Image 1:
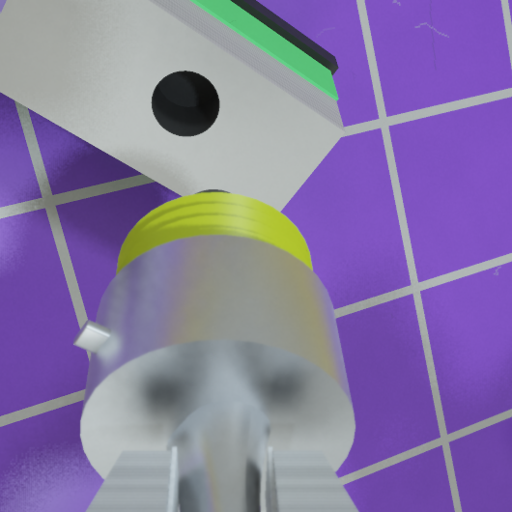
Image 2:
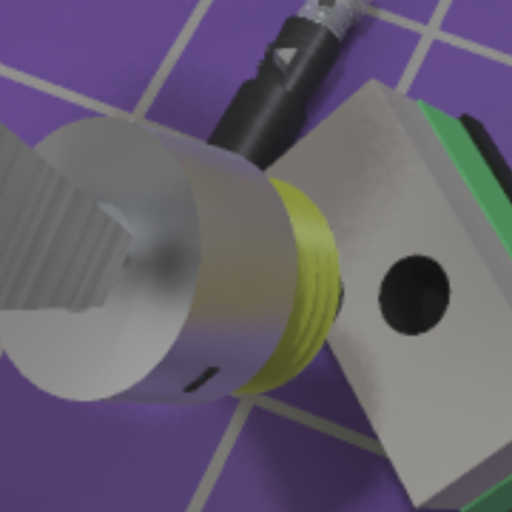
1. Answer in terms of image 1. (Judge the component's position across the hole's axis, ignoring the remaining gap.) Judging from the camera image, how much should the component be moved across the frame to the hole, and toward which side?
7.1 mm toward the left

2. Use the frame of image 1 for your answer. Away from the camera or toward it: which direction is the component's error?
Away from the camera.

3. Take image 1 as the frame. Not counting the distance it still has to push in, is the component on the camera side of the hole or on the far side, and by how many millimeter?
On the far side, 3.9 mm.

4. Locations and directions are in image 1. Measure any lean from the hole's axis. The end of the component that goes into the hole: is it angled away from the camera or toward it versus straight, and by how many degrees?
Toward the camera, 3°

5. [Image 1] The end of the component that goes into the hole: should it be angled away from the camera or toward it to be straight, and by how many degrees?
Away from the camera, 3°

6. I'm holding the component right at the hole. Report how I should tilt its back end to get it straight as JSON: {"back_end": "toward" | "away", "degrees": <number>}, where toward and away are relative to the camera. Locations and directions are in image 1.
{"back_end": "toward", "degrees": 3}
